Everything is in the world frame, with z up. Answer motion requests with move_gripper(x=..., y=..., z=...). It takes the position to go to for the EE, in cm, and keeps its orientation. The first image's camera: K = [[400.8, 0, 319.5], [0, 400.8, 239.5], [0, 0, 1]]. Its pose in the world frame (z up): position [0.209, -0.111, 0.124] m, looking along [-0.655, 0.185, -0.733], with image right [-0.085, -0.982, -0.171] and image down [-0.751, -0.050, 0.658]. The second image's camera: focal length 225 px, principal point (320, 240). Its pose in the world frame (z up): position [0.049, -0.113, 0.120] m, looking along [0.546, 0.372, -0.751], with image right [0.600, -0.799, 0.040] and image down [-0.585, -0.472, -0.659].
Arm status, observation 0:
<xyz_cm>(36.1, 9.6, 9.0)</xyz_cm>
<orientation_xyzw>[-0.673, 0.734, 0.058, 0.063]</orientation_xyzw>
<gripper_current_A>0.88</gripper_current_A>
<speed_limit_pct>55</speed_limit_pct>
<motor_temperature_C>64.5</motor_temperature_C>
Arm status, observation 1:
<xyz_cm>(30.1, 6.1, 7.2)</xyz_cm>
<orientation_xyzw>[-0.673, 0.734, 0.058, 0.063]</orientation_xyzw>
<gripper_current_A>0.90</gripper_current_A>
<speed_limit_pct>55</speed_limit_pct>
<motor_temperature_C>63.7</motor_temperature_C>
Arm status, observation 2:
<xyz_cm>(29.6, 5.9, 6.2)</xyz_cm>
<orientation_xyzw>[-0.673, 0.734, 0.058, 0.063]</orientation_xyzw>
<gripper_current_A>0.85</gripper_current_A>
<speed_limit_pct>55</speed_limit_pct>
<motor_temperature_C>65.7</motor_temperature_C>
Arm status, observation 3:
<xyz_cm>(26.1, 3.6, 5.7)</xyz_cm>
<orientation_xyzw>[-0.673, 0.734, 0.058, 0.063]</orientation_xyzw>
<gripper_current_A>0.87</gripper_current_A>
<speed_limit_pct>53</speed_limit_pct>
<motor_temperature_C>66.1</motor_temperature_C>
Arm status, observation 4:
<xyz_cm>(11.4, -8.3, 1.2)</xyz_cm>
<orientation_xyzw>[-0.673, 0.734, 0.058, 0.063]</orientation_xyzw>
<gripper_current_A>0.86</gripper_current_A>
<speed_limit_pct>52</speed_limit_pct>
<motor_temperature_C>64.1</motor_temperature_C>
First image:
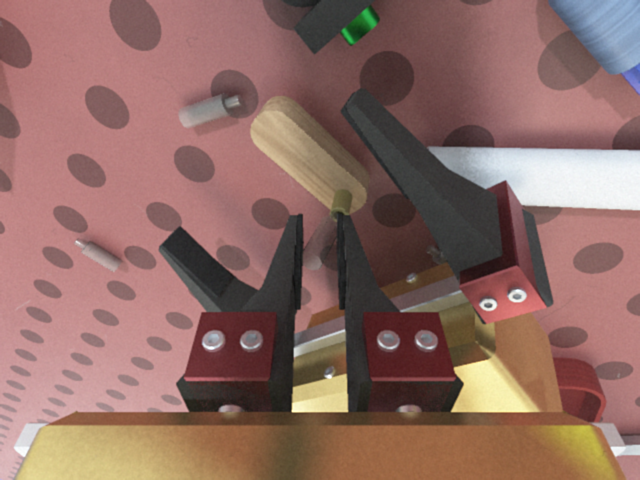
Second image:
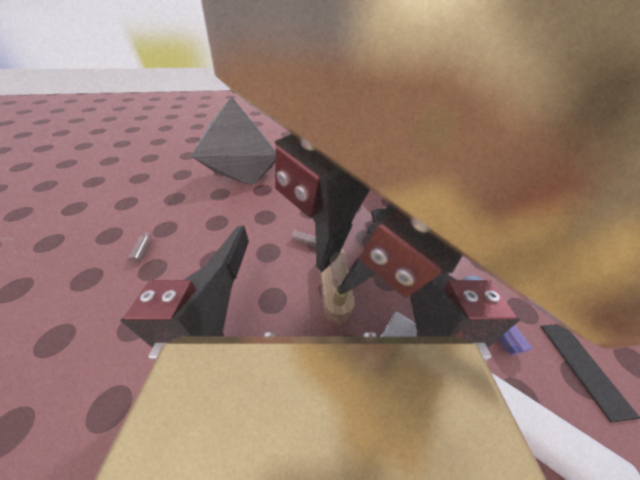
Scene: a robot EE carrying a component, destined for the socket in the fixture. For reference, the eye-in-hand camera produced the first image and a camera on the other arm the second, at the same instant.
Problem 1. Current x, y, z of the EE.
(11.4, -8.3, 1.2)
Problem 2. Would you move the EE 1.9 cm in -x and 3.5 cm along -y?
move_gripper(x=9.5, y=-11.8, z=1.2)
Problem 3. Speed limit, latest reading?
52%
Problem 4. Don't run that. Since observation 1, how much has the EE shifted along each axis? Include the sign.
(-18.7, -14.4, -6.0)
